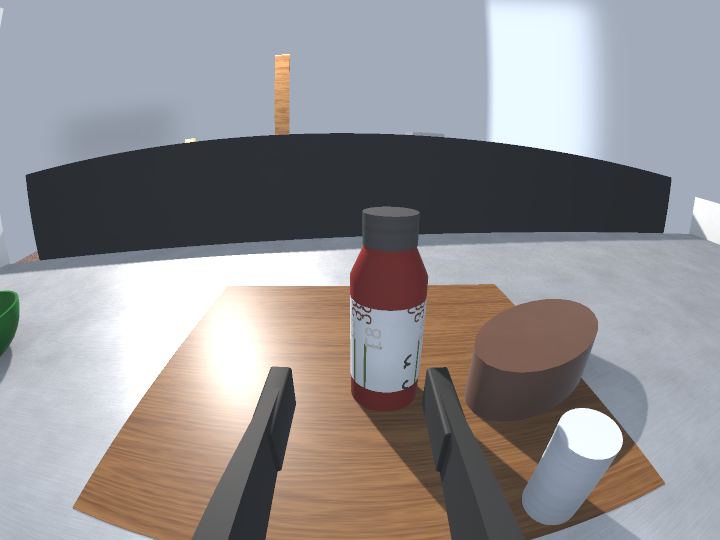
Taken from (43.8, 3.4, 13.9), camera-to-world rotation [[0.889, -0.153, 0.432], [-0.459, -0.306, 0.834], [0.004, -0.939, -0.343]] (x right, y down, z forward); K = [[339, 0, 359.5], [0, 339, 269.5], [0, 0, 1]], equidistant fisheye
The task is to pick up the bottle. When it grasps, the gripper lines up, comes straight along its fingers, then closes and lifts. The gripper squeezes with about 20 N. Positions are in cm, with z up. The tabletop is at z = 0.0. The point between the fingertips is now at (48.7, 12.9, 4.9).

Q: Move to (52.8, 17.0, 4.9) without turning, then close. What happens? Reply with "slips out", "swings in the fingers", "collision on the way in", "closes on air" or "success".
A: success

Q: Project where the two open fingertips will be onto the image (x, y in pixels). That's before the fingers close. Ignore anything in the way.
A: (343, 322) and (439, 321)

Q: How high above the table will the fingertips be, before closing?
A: 4.9 cm
